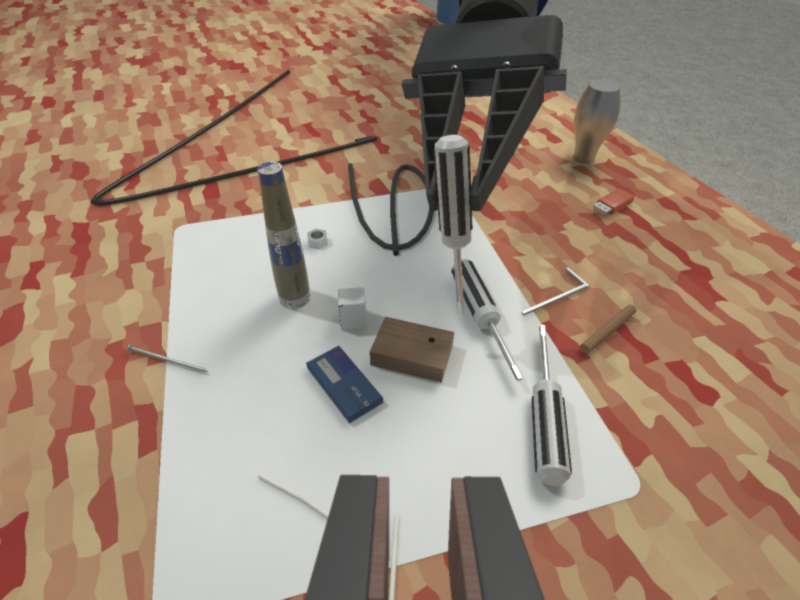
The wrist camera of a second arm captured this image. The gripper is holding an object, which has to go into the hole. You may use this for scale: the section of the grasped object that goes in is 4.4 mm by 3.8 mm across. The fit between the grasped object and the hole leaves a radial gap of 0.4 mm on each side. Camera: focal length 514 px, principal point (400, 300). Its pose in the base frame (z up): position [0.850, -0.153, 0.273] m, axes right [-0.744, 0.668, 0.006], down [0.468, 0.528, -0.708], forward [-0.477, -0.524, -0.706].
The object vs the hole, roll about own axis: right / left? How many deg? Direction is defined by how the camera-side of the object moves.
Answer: Hard to tell from this view: somewhere between 39° left and 8° right. A closer look or another angle would help.

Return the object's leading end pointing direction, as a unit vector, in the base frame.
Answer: [0.06, 0.24, -0.97]

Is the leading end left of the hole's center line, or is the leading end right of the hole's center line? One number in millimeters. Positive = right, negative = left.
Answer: 17.0

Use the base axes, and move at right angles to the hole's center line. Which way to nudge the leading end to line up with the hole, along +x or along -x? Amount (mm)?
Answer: +x, 18.3 mm

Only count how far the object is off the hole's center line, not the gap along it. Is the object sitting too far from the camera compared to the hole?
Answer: Yes

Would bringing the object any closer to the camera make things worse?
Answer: No

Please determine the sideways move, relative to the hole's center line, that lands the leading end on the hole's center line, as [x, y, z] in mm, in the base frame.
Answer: [18.3, -6.9, 0.0]

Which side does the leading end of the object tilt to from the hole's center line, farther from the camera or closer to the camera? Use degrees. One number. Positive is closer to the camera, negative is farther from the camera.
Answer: 12

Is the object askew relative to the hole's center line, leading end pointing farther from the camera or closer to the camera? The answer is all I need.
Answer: closer

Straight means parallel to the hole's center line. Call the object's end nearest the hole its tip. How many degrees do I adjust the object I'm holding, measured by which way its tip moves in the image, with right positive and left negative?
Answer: -8°

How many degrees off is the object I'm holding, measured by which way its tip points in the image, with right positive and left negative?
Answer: 8°

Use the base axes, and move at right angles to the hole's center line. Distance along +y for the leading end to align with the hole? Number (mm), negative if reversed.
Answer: -6.9

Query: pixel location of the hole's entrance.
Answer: (431, 340)

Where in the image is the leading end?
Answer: (460, 313)

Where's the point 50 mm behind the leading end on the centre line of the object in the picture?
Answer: (456, 244)

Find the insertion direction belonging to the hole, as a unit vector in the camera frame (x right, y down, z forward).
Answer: [-0.01, 0.71, 0.71]

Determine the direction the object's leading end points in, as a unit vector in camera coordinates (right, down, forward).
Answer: [0.11, 0.84, 0.53]

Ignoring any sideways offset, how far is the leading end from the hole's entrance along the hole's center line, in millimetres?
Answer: 18.2 mm

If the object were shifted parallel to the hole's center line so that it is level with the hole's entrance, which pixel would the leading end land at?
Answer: (458, 332)

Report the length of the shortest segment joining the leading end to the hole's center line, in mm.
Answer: 19.5 mm
